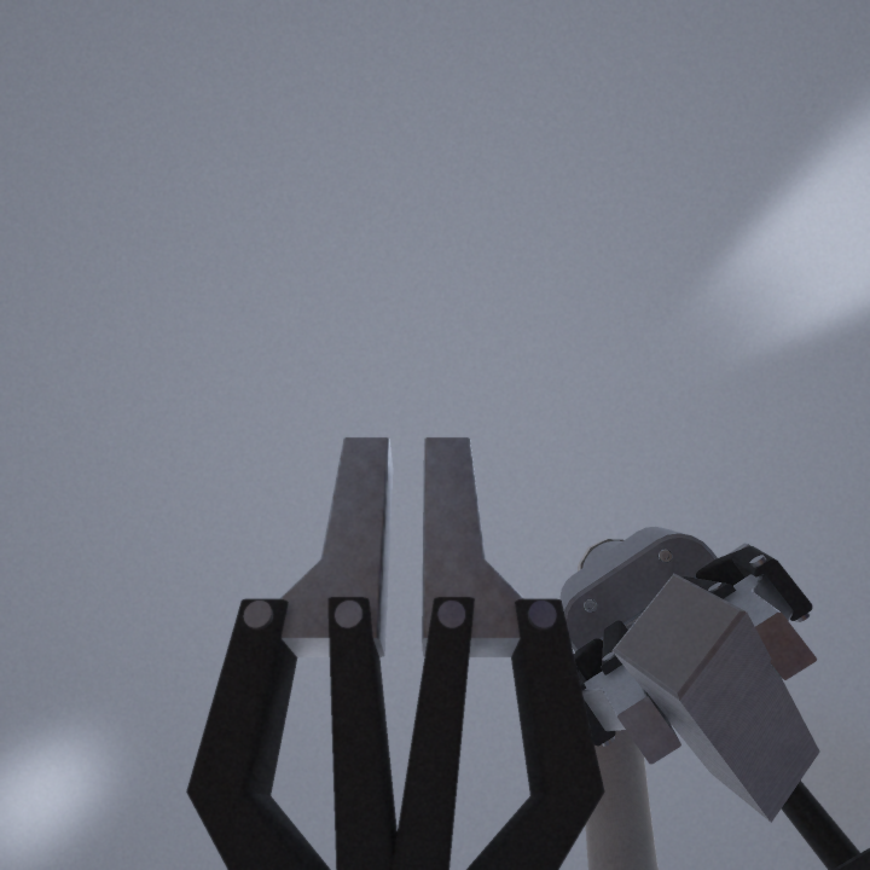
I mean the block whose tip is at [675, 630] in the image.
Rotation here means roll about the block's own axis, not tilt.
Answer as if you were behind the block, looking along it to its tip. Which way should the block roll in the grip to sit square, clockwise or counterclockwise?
counterclockwise
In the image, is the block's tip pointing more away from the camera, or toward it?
toward
